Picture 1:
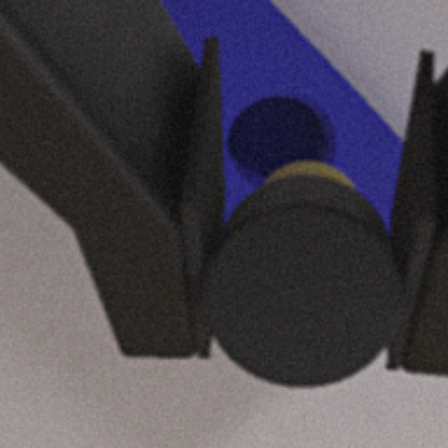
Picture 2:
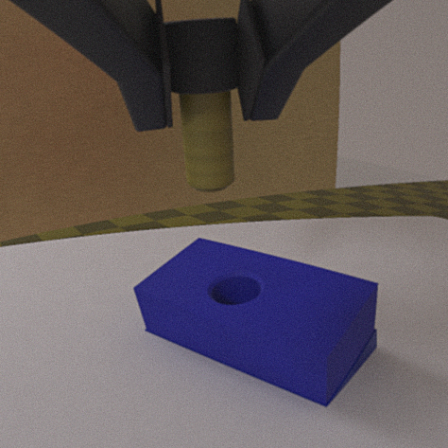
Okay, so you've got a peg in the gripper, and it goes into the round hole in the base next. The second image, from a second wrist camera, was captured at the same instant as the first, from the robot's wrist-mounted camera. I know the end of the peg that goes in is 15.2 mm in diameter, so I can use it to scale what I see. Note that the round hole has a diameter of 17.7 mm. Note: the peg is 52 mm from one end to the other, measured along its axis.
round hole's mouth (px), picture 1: x=278, y=144
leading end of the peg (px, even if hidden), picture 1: x=308, y=209
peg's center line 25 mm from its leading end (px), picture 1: x=306, y=244
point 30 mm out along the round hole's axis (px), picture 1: x=291, y=172
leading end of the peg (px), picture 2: x=211, y=185
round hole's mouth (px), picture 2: x=235, y=287
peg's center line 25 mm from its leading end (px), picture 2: x=205, y=108
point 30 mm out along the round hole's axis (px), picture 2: x=223, y=210
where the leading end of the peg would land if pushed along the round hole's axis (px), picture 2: x=228, y=282
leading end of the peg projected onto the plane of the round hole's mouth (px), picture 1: x=289, y=168
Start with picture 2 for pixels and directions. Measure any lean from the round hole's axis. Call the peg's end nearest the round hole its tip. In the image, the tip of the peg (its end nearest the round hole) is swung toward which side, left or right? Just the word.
left
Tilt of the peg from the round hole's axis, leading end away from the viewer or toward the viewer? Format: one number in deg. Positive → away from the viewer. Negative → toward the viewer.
1
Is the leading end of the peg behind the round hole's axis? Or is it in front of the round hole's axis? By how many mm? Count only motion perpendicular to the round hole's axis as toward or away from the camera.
4.1 mm behind
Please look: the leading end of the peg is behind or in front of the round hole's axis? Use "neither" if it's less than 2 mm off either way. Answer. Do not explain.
behind
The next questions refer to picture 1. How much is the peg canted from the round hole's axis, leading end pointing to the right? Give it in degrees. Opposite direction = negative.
6
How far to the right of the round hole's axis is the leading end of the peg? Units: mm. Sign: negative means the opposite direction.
1.8
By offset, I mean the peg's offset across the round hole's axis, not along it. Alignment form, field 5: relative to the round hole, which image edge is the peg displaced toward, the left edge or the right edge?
Right edge
